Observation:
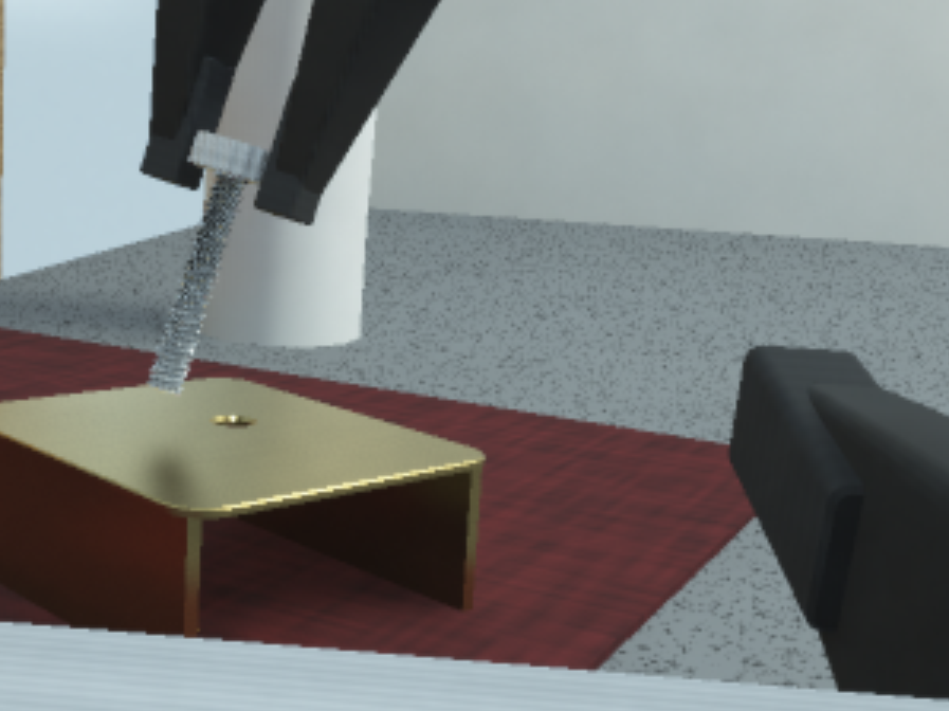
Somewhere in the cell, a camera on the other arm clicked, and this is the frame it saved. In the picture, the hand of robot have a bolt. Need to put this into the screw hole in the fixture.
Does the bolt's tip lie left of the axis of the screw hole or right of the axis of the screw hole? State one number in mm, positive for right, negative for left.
-15
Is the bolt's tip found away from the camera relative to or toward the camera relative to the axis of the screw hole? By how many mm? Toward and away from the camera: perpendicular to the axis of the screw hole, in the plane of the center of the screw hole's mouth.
Unclear from this view: probably between 7 mm toward and 6 mm away. I'd look again from closer, or from another side.
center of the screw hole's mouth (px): (233, 421)
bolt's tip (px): (163, 390)
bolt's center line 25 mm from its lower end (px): (199, 277)
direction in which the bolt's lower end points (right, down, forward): [-0.30, 0.95, 0.03]
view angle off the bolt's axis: 84 degrees
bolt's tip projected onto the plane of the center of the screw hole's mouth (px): (162, 424)
